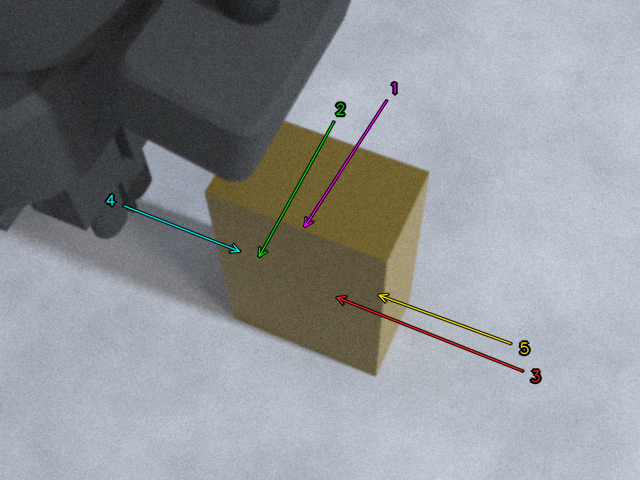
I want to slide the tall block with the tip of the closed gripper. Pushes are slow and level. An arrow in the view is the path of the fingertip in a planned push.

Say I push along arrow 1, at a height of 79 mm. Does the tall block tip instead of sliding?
Yes.
